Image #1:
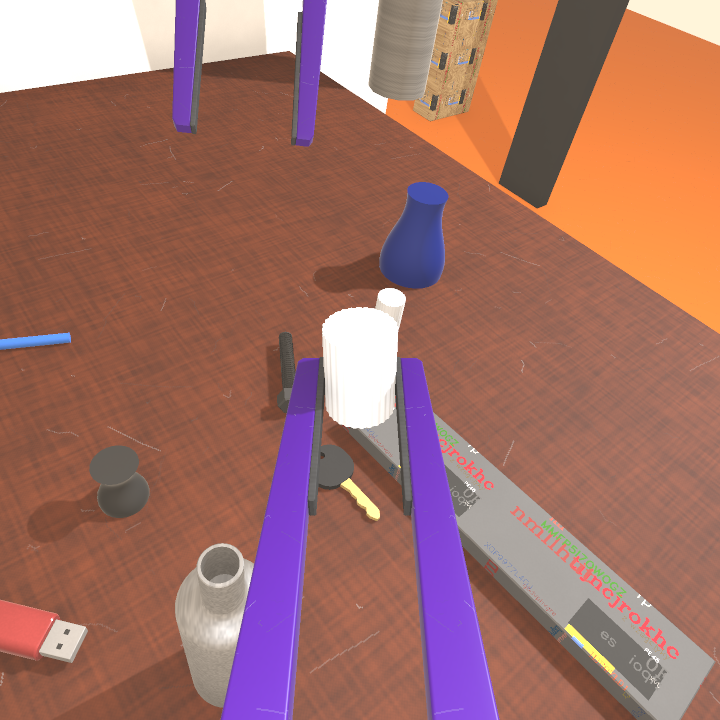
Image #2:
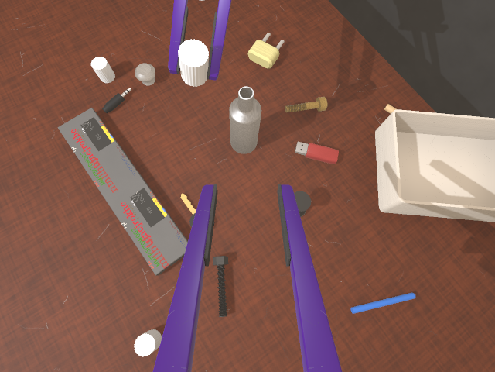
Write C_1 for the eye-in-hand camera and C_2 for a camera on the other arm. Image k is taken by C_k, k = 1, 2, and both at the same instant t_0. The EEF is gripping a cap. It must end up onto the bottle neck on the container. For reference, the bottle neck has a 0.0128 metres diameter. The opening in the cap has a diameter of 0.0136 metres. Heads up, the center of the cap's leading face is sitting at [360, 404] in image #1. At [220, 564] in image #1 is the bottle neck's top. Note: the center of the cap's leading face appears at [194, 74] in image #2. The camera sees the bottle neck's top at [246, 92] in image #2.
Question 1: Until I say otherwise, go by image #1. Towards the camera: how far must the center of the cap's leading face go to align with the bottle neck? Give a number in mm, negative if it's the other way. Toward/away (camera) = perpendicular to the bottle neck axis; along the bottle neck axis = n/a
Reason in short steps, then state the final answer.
Image #1: leading end at [360, 404], bottle neck at [220, 564]
Image #2: leading end at [194, 74], bottle neck at [246, 92]
Let g be the gap along the axis, d the offset away from image #1's camera, and s the offset to the right in image #1
s ≈ 33.5 mm
In image #1 it looks 31.4 mm out along the axis: 0.42 g + 0.89 d - 0.21 s = 31.4
In image #2 it looks 9.7 mm out along the axis: 0.57 g - 0.82 d + 0.01 s = 9.7
Solving: g = 46.8 mm, d = 21.1 mm
=> 21.1
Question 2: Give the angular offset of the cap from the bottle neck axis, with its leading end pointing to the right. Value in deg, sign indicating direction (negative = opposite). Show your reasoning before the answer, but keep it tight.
Leading end at [360, 404]
20 mm back along its center line: [360, 339]
If it were straight, that would be at [371, 348]
The difference has a component of 10.6 px to the left
At about 4.39 px/mm, that's 10.6 / 4.39 = 2.4 mm
Its top leans asin(2.4 / 20) = 7° that way, so its leading end points to the right
=> 7
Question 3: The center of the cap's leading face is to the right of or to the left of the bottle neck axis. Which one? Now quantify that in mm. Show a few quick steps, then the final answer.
Leading end at [360, 404], bottle neck at [220, 564]
Gap along the axis ≈ 47.5 mm
Pushed straight on, it lands at [340, 501]
Its miss has a component of 115.5 px to the right
Scale that way ≈ 3.45 px/mm
Offset = 115.5 / 3.45 = 33.5 mm
=> Right, 33.5 mm
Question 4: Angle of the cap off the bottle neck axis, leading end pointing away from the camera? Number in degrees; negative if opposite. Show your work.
Leading end at [360, 404]
20 mm back along its center line: [360, 339]
If it were straight, that would be at [371, 348]
The difference has a component of 9.0 px further from the camera
At about 3.14 px/mm, that's 9.0 / 3.14 = 2.9 mm
Its top leans asin(2.9 / 20) = 8° that way, so its leading end points nearer to the camera
=> -8
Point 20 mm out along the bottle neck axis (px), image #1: [216, 530]
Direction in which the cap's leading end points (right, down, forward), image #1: [0.00, 0.78, 0.62]
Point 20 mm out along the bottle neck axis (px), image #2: [247, 77]
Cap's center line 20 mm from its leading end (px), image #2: [193, 56]
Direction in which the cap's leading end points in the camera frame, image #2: [-0.15, 0.15, 0.98]
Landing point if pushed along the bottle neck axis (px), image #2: [202, 113]
